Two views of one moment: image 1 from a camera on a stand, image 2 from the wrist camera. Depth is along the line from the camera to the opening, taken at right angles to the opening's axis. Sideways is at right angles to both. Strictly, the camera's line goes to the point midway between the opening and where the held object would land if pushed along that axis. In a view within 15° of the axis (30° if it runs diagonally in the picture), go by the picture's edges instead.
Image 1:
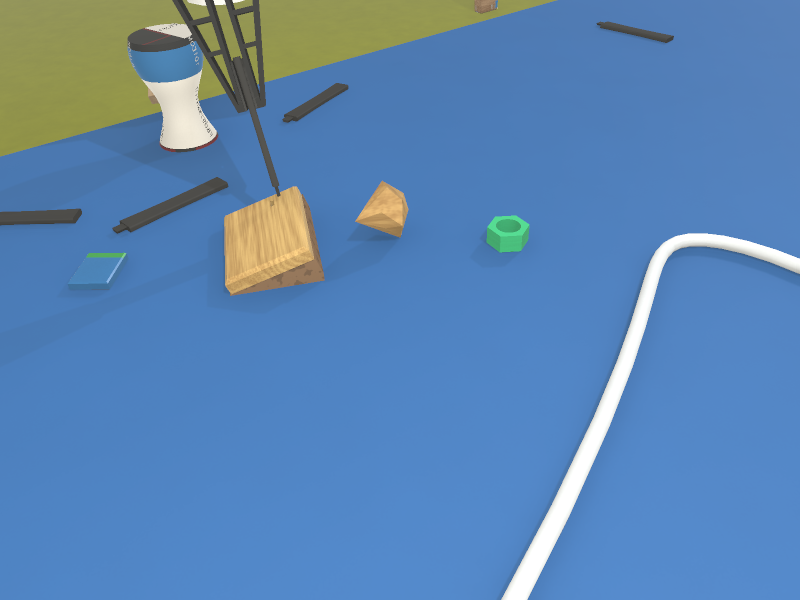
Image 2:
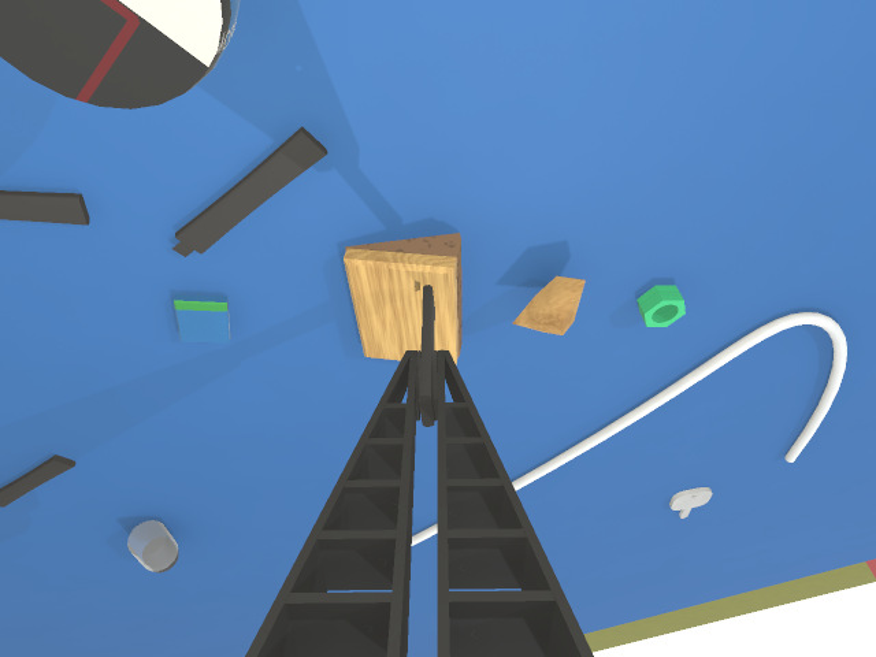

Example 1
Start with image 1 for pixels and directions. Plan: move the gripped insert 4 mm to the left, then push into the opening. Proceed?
Not yet. Swing the gripped insert's back end 12.1° to the left and 15.0° toward the viewer, pivoting on its tip. Twist it 5.3° clockwise, as seen from its back end. Then make that move, and push it straight in.

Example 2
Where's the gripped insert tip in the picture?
(278, 195)

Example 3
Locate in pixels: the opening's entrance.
(272, 203)

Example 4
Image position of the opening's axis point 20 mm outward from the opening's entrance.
(251, 167)

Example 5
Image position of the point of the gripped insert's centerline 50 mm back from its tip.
(244, 83)

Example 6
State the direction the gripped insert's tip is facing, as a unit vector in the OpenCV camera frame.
[0.22, 0.89, 0.40]

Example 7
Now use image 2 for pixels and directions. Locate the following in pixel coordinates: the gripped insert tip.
(429, 290)

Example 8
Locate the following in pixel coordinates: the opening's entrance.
(417, 286)

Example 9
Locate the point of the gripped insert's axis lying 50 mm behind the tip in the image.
(427, 384)

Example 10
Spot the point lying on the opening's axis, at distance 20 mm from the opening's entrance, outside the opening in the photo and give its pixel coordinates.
(406, 331)

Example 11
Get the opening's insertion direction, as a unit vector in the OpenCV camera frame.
[0.15, -0.76, 0.63]

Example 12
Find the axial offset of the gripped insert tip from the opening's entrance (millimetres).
2 mm

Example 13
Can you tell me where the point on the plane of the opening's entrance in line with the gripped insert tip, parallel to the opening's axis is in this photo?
(430, 286)

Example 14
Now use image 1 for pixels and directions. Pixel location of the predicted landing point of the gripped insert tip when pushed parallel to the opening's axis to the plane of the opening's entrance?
(281, 199)

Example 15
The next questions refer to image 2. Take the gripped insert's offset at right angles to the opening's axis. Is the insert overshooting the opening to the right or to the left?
right

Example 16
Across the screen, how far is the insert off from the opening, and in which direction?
4 mm to the right

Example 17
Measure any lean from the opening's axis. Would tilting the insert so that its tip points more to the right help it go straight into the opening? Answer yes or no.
yes

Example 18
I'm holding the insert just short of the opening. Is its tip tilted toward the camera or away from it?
Away from the camera.
